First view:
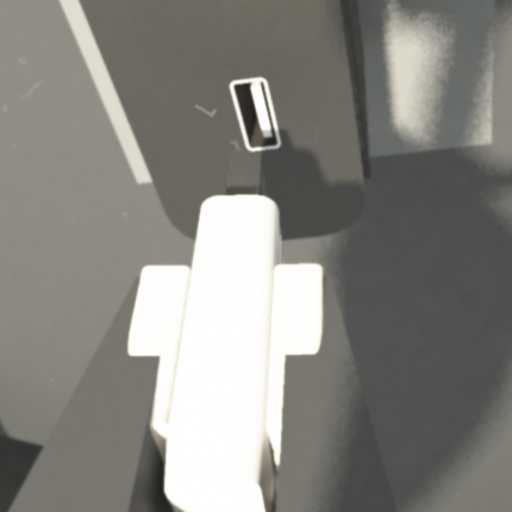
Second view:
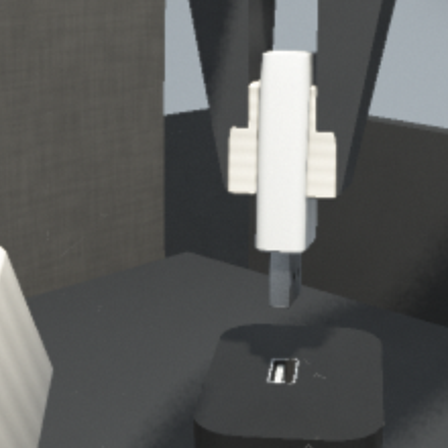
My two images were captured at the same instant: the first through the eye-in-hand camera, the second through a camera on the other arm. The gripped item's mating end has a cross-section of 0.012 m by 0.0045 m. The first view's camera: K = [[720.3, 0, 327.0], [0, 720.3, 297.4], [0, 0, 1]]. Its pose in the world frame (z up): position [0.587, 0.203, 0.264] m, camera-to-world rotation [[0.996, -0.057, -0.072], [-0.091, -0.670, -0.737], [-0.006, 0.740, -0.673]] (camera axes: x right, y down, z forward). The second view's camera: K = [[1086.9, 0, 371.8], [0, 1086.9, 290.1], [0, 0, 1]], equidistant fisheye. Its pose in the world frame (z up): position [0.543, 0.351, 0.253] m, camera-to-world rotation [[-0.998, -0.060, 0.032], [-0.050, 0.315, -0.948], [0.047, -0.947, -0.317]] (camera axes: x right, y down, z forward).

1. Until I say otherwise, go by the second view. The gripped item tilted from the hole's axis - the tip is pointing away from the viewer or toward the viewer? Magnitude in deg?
3 degrees toward
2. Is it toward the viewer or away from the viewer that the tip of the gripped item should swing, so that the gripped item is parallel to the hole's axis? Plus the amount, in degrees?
3 degrees away
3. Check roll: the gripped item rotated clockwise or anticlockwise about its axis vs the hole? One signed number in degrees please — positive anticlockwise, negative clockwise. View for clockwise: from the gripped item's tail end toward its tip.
-8
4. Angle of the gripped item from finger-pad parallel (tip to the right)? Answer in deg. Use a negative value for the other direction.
0
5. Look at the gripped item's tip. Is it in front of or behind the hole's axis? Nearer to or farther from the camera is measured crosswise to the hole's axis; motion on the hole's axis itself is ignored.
behind
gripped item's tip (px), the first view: (250, 181)
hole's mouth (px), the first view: (256, 115)
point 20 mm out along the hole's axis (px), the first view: (246, 194)
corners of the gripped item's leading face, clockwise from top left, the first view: (230, 149), (261, 149), (268, 210), (239, 210)
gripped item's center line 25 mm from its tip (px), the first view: (238, 312)
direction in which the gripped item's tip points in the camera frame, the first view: [-0.01, -0.77, 0.63]
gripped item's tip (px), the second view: (285, 299)
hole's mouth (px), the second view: (283, 370)
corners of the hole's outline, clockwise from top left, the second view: (274, 359), (297, 360), (293, 382), (269, 381)
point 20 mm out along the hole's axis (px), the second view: (285, 282)
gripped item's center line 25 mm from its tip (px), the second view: (288, 182)
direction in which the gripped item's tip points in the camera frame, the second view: [-0.04, 0.96, 0.27]
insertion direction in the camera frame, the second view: [-0.05, 0.95, 0.32]
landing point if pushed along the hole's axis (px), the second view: (283, 368)
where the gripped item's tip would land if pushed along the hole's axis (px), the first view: (257, 120)
